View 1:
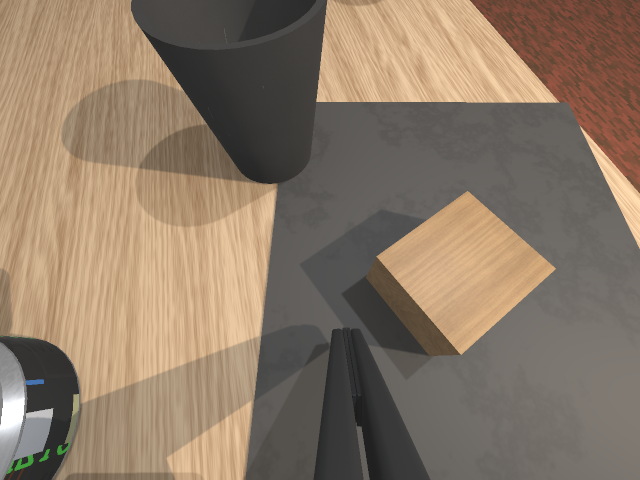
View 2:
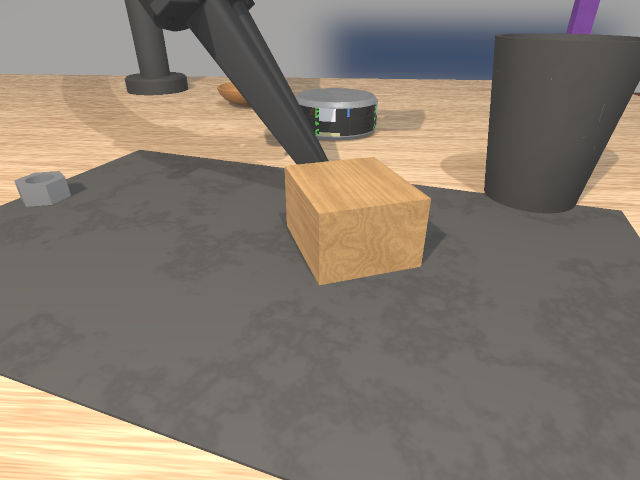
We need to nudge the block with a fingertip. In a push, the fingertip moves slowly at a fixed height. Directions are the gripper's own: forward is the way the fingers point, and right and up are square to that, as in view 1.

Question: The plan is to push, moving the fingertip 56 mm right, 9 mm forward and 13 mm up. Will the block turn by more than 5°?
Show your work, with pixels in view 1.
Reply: The push goes from [346, 339] to [456, 305].
In view 1, it goes mostly right.
The center of mass is at [448, 273].
The push's line passes below the center of mass.
Pushing right, below the center of mass, turns it counterclockwise.
Answer: Yes.
